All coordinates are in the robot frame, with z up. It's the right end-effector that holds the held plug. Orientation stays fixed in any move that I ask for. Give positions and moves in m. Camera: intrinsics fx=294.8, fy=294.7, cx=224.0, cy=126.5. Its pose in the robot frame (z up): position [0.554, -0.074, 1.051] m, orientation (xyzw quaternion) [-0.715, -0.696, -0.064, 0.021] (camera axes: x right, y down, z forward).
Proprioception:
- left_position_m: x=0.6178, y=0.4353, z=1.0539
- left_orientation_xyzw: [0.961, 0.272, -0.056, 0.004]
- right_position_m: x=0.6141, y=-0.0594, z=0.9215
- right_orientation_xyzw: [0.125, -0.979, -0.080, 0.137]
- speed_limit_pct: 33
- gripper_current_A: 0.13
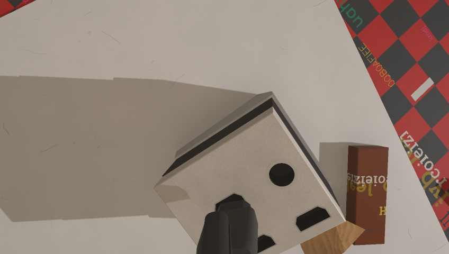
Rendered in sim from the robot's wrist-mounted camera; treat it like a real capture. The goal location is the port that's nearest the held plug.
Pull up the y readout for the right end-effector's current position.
-0.0594
